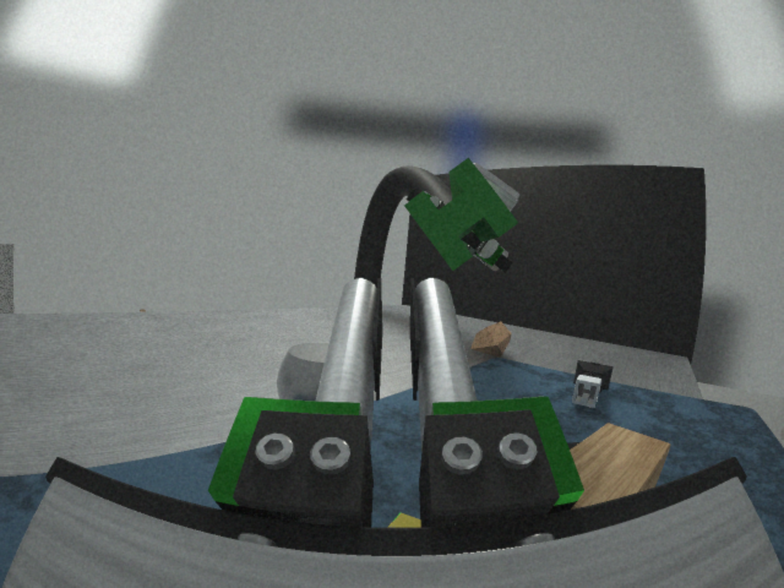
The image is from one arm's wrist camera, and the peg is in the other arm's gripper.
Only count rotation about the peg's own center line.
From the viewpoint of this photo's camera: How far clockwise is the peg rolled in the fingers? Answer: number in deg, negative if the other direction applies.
17
